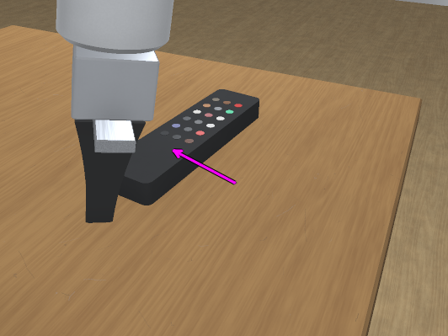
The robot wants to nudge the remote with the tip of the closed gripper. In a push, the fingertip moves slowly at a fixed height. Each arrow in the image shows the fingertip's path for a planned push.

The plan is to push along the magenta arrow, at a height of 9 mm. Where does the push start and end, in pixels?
From (234, 182) to (174, 150)

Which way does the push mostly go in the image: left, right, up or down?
left

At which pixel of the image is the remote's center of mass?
(190, 137)

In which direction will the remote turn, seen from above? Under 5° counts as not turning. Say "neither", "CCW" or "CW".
CW
